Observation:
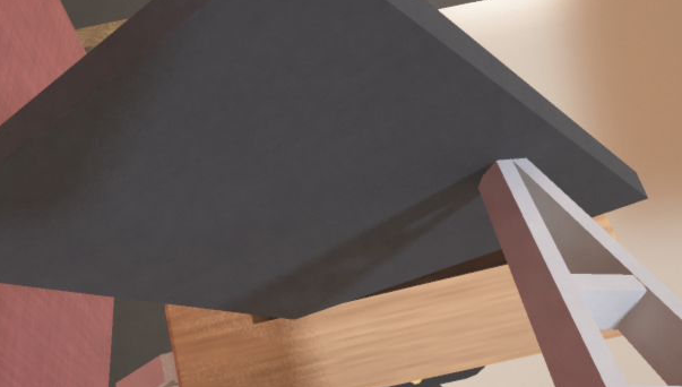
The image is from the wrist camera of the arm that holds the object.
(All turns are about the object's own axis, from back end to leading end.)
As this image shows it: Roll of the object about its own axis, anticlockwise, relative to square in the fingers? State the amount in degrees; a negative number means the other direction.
12
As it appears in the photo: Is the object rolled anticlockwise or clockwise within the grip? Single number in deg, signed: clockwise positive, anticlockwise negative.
-12
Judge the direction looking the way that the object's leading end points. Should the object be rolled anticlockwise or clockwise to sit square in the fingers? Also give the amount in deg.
clockwise, 12 degrees
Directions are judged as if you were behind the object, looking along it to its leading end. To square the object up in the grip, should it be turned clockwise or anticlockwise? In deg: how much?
clockwise, 12 degrees
